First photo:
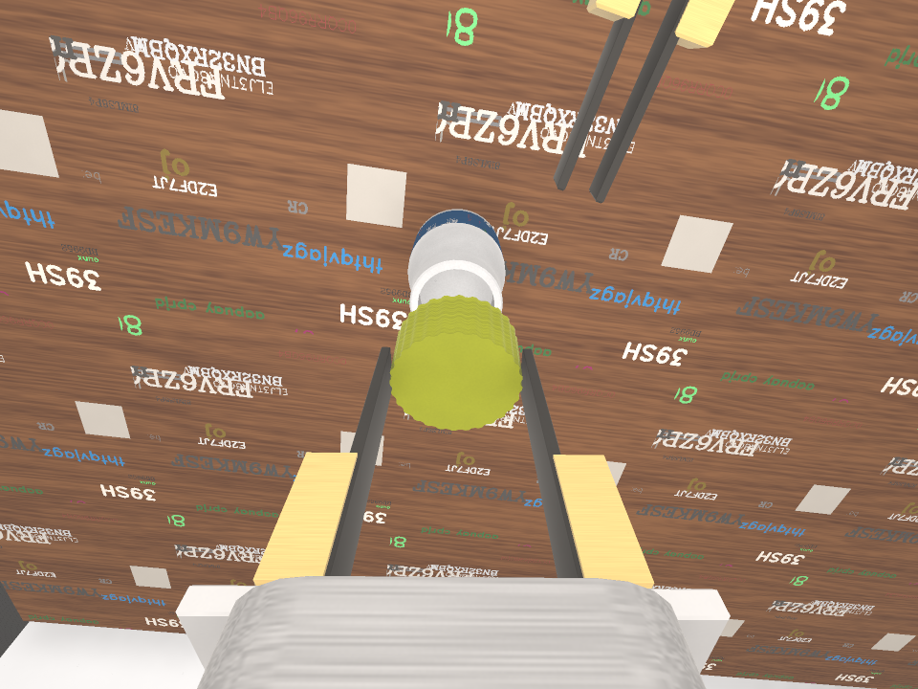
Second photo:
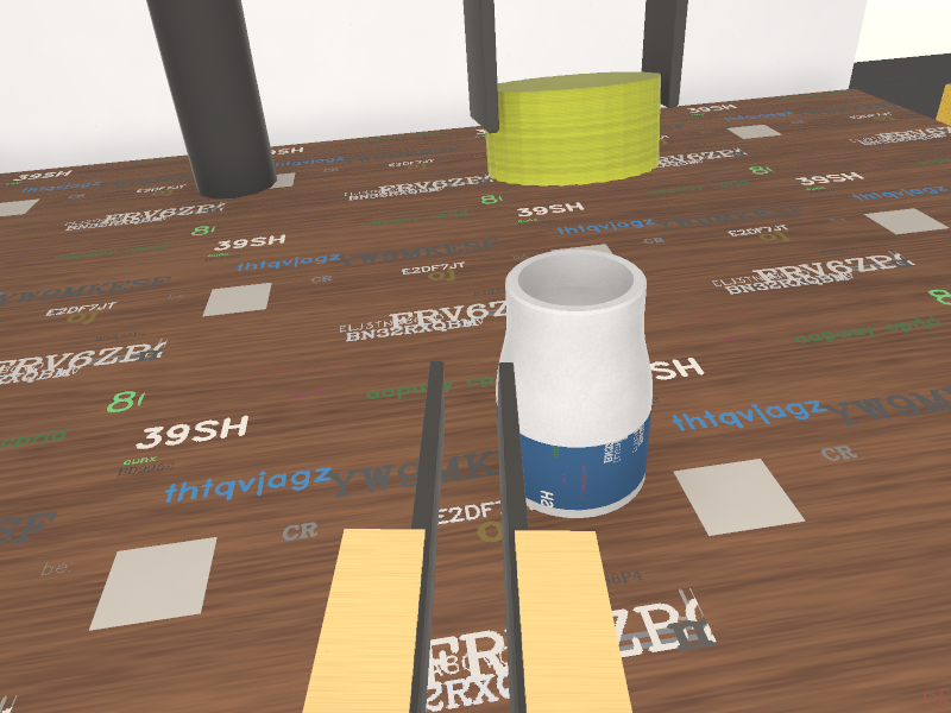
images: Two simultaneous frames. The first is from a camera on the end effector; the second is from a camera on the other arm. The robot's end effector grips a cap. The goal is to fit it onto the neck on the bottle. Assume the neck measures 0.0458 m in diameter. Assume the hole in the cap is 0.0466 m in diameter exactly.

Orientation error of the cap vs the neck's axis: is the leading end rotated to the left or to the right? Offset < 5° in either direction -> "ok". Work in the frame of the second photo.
ok
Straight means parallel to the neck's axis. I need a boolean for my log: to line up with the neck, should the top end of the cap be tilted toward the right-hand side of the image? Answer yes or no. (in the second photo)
yes
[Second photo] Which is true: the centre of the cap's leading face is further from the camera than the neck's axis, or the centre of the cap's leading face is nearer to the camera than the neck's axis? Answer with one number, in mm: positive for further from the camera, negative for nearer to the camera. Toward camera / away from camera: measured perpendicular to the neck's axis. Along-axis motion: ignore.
2
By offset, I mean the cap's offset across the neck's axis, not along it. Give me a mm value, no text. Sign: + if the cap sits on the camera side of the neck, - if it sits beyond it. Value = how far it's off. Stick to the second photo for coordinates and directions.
-2
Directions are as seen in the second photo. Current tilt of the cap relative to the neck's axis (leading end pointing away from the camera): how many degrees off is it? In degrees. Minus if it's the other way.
-8
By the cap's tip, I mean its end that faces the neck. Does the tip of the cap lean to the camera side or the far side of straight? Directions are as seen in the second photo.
It leans to the camera side, by 8°.
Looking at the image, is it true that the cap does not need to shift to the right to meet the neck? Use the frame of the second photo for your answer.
No
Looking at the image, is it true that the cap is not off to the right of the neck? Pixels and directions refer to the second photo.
Yes
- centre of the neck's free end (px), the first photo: (456, 305)
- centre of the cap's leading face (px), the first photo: (457, 346)
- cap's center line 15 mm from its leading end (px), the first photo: (456, 369)
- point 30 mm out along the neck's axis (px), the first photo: (455, 334)
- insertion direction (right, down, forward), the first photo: [0.00, -0.49, 0.87]
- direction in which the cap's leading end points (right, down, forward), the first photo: [0.02, -0.61, 0.79]
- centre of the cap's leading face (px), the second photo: (572, 167)
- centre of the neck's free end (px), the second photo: (575, 278)
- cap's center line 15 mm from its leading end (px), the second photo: (570, 115)
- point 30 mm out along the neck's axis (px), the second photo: (576, 189)
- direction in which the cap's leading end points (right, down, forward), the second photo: [0.08, 0.90, 0.42]
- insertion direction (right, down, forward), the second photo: [0.06, 0.84, 0.54]
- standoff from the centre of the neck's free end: 36 mm
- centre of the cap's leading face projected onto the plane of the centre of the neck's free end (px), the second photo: (570, 275)
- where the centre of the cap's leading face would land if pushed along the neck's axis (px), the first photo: (457, 309)
